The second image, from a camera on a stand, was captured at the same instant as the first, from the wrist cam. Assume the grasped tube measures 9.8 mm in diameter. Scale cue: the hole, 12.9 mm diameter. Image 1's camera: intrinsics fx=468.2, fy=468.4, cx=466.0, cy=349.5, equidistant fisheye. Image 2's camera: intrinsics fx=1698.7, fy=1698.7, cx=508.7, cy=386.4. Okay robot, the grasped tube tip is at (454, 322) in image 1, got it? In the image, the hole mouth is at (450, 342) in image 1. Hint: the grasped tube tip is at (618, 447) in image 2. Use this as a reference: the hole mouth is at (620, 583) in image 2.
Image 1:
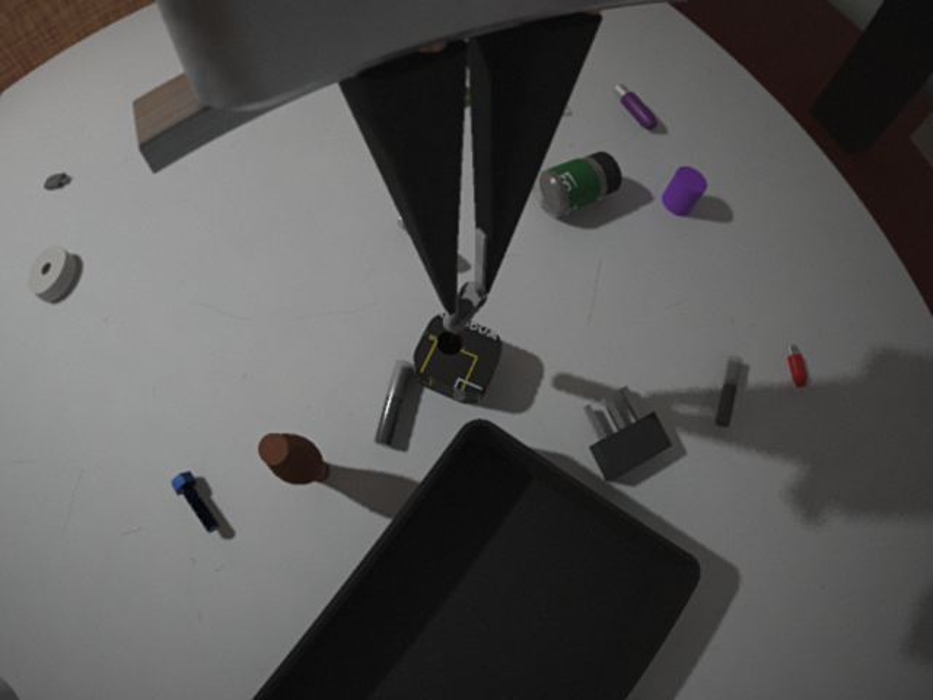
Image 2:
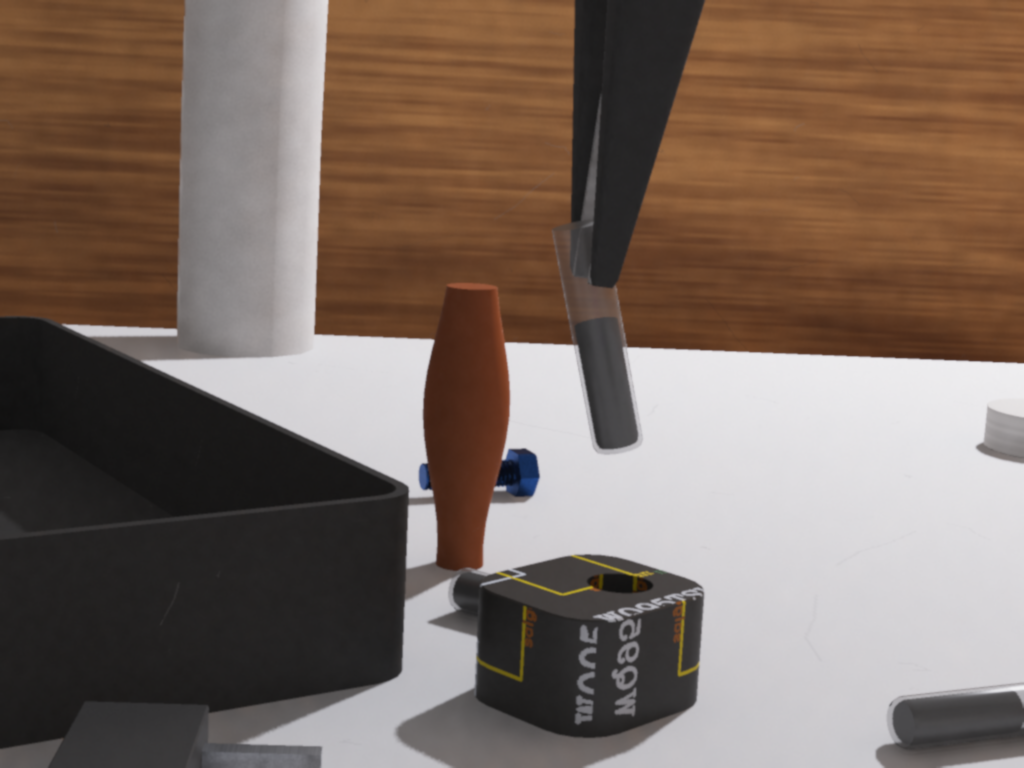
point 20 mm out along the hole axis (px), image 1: (451, 325)
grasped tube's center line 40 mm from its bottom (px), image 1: (471, 297)
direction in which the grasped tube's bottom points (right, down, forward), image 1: [-0.18, 0.16, 0.97]
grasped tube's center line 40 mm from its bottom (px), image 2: (581, 242)
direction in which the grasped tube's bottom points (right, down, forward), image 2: [0.19, 0.96, 0.22]
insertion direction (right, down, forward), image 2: [-0.05, 0.98, 0.18]
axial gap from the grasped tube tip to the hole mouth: 26.9 mm
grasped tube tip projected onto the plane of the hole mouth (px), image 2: (610, 583)
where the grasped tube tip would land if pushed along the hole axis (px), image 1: (452, 345)
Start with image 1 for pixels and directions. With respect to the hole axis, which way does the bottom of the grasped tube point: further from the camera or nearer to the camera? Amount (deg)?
further, 12°
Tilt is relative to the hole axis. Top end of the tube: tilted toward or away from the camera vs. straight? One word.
toward
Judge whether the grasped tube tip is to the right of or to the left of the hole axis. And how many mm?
right, 1.2 mm
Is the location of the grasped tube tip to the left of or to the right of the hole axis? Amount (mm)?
right, 1.2 mm
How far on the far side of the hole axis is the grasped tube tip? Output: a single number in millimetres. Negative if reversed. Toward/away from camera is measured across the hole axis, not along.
-1.5
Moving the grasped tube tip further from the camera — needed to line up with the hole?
yes
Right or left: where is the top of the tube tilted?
right
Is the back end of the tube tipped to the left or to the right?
right
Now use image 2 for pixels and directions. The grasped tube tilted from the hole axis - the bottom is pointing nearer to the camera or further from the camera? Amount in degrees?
further, 3°
